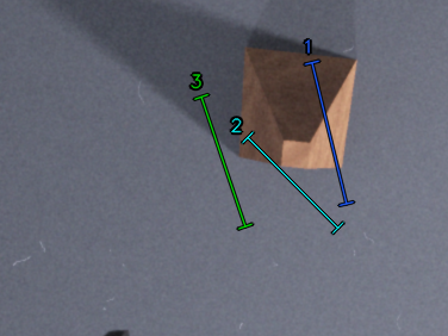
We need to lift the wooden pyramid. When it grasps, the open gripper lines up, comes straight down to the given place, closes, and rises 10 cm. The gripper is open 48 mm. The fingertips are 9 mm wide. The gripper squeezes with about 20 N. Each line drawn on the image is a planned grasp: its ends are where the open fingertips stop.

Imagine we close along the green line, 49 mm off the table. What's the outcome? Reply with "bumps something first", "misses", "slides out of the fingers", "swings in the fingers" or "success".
misses
